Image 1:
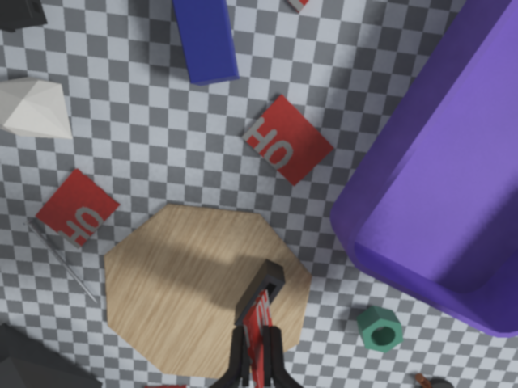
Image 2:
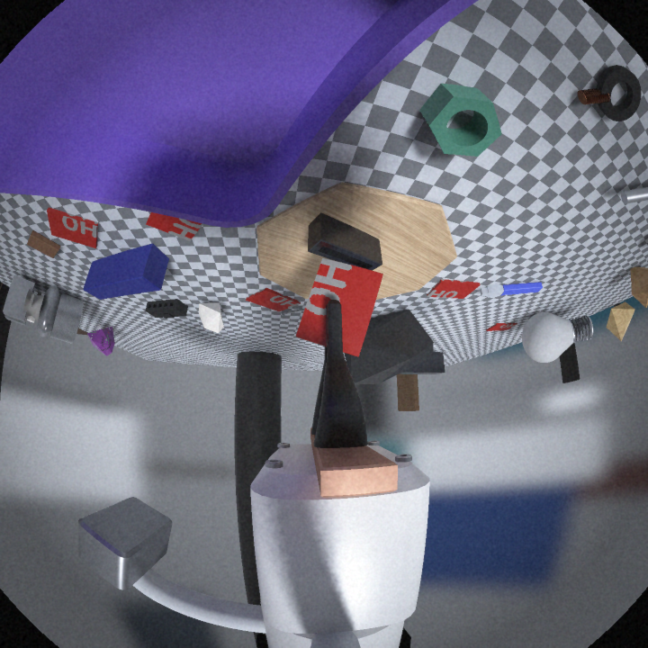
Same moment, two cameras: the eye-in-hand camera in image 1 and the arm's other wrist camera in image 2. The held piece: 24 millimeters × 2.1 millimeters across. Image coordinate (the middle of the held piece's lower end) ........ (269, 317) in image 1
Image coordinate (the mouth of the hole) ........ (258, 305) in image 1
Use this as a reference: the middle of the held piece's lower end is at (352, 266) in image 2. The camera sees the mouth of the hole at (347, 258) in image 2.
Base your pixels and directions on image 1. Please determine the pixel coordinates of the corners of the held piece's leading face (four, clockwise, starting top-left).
(262, 289), (266, 289), (276, 344), (271, 345)

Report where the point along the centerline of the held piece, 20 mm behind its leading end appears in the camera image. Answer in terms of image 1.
(259, 339)

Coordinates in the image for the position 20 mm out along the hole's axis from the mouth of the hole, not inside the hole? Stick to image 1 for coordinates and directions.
(258, 339)

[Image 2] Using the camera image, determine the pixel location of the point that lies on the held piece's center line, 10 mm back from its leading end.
(345, 290)

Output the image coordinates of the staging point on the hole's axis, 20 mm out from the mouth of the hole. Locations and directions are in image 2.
(349, 304)

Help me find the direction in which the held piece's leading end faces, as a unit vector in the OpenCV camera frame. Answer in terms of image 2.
[0.31, -0.95, 0.10]

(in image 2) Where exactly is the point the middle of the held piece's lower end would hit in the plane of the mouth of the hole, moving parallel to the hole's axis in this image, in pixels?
(351, 252)

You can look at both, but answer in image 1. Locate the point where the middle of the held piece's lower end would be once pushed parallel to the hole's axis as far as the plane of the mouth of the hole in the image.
(268, 307)

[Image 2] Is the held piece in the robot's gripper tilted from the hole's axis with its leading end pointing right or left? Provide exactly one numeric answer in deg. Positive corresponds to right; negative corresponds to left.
20

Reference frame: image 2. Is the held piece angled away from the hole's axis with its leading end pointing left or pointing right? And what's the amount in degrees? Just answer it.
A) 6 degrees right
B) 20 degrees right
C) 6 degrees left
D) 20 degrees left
B

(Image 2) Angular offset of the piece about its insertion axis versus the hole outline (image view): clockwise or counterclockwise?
counterclockwise

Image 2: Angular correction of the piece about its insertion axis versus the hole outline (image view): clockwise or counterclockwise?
clockwise

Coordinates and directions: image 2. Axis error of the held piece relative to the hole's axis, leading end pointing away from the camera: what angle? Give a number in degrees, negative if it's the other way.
-9

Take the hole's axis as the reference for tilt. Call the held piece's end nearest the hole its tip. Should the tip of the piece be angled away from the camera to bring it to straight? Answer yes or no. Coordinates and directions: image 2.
yes

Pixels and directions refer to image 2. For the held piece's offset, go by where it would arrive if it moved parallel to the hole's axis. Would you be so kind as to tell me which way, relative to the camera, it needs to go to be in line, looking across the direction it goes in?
Away from the camera

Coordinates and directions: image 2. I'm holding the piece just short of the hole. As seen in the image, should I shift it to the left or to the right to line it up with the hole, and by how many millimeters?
To the left, 2.0 mm

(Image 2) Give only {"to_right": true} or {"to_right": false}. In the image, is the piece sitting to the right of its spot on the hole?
{"to_right": true}

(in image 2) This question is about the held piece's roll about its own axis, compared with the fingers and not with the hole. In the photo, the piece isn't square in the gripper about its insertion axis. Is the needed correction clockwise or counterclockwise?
Clockwise

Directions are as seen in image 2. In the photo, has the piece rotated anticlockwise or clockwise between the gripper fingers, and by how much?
It has rotated 10° anticlockwise between the fingers.

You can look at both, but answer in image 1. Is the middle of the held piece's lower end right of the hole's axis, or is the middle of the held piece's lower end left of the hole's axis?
right
